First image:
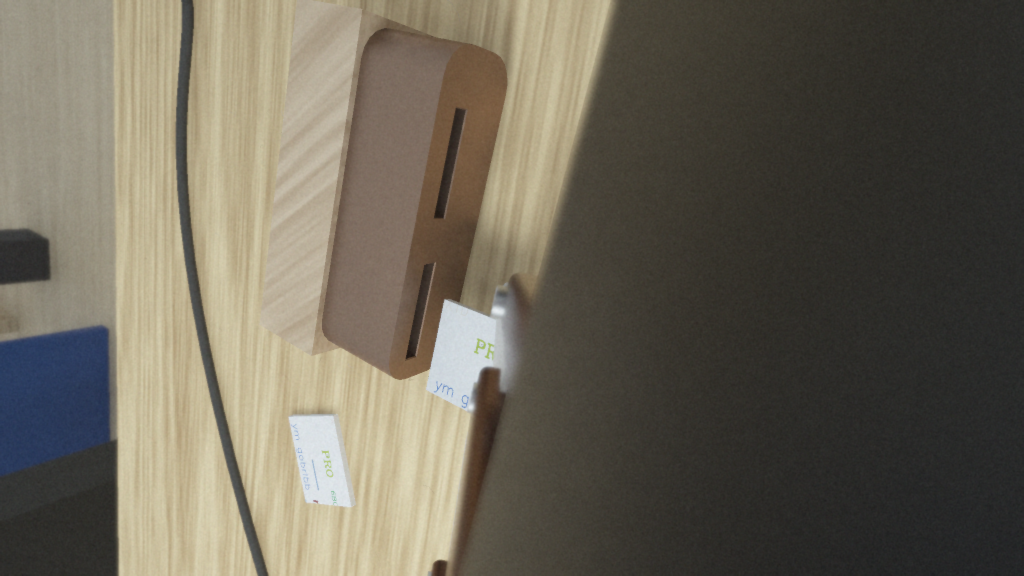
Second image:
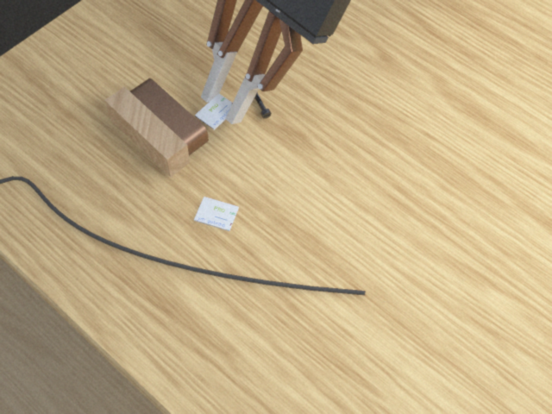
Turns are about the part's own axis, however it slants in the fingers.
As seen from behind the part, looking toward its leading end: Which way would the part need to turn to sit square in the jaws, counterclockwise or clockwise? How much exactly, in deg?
5° counterclockwise
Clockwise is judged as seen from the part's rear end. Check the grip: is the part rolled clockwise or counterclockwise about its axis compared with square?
clockwise
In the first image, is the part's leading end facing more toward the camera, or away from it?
away
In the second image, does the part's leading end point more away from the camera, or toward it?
toward
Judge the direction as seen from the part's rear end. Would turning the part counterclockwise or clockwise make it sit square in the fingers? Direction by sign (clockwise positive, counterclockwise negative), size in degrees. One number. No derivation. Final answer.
-5
